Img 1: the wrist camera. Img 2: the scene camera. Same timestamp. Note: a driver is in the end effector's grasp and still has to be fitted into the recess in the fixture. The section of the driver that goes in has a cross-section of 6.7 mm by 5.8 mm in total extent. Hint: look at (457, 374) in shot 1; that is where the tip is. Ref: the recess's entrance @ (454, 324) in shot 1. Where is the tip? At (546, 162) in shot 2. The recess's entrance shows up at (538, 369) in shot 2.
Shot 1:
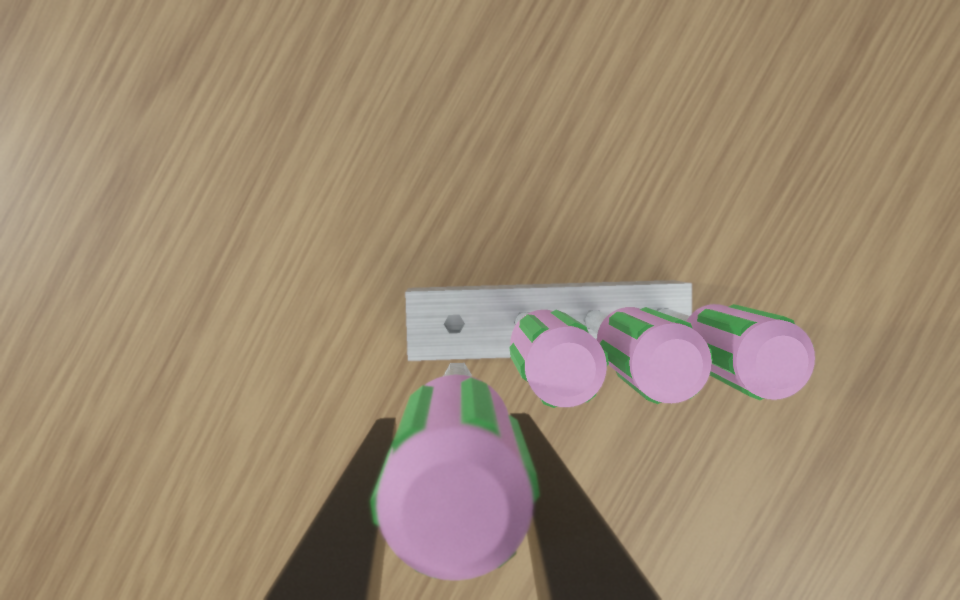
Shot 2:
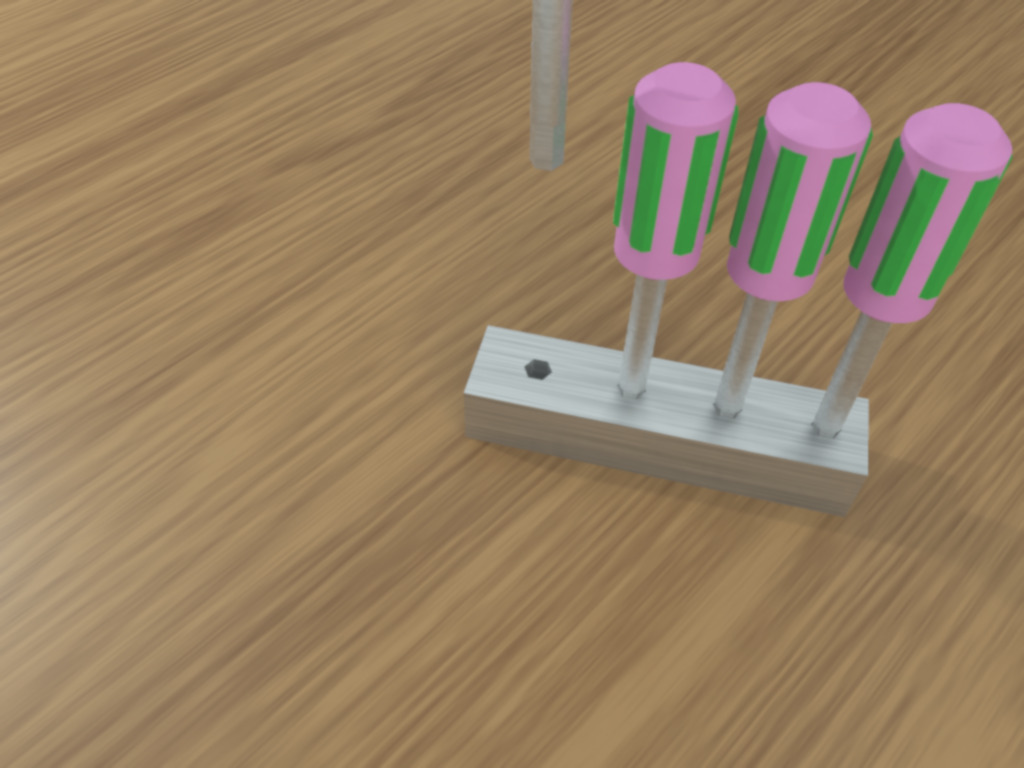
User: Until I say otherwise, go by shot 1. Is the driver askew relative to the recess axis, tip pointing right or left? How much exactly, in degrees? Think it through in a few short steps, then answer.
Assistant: Tip at (457, 374)
50 mm back along its center line: (456, 422)
If it were straight, that would be at (462, 431)
The difference has a component of 6.2 px left
At about 5.86 px/mm, that's 6.2 / 5.86 = 1.1 mm
Its tail end leans asin(1.1 / 50) = 1° that way, so its tip points right
So: right, 1 deg
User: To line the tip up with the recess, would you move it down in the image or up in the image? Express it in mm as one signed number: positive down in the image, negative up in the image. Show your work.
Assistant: Tip at (457, 374), recess at (454, 324)
Gap along the axis ≈ 66.1 mm
Pushed straight in, it lands at (454, 336)
Its miss has a component of 12.0 px down in the image
Scale that way ≈ 2.99 px/mm
Offset = 12.0 / 2.99 = 4.0 mm
So: -4.0
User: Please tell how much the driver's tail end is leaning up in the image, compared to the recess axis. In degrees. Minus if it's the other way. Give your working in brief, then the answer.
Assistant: Tip at (457, 374)
50 mm back along its center line: (456, 422)
If it were straight, that would be at (462, 431)
The difference has a component of 8.6 px up in the image
At about 5.74 px/mm, that's 8.6 / 5.74 = 1.5 mm
Its tail end leans asin(1.5 / 50) = 2° that way, so its tip points down in the image
So: 2
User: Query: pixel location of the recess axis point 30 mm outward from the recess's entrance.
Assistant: (455, 336)
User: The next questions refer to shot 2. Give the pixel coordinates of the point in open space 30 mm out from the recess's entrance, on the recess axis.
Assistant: (543, 282)
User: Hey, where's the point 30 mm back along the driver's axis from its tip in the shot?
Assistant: (552, 13)
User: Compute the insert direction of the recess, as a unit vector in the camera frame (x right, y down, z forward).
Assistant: [-0.02, 0.63, 0.77]
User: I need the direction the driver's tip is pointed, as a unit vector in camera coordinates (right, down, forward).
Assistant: [-0.01, 0.66, 0.75]
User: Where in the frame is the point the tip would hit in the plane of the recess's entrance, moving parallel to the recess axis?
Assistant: (533, 381)
